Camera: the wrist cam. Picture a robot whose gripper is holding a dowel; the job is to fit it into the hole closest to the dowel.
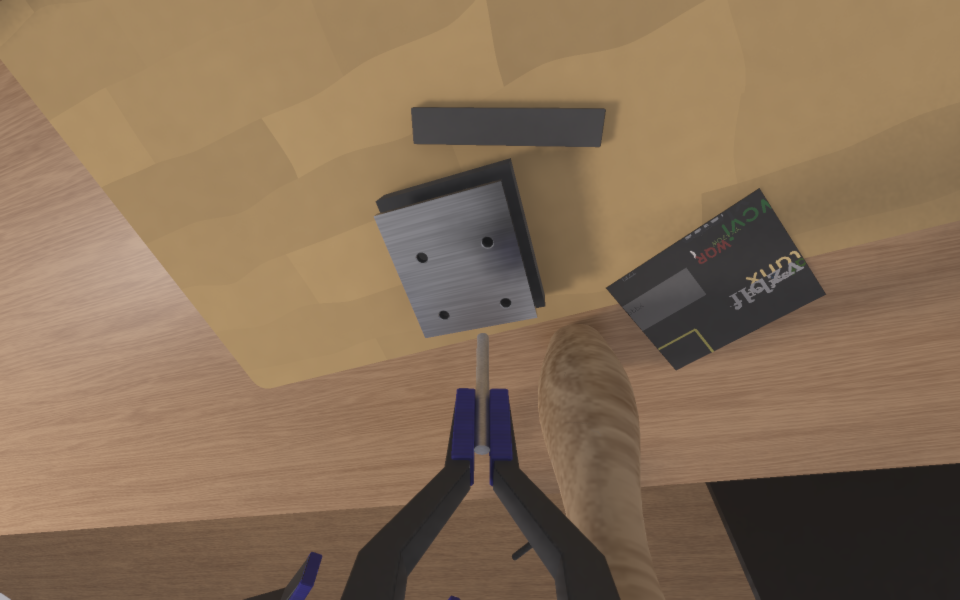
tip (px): (482, 337)
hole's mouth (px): (505, 303)
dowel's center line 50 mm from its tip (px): (482, 444)
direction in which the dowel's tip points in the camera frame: [0.02, -0.57, 0.82]
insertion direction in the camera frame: [0.13, -0.47, 0.87]
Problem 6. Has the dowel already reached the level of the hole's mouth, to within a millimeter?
no
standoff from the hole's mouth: 30.5 mm
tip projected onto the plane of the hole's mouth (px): (490, 301)
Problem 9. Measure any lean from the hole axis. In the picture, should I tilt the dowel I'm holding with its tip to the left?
No
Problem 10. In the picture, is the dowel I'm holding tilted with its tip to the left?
Yes
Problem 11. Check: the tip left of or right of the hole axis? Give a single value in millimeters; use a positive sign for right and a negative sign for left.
-7.7
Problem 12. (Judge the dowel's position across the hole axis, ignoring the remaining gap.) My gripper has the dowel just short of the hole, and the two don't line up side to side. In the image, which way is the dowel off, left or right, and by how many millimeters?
Left, 7.7 mm
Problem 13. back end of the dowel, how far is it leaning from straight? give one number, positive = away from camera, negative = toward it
+6°
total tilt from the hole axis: 9°
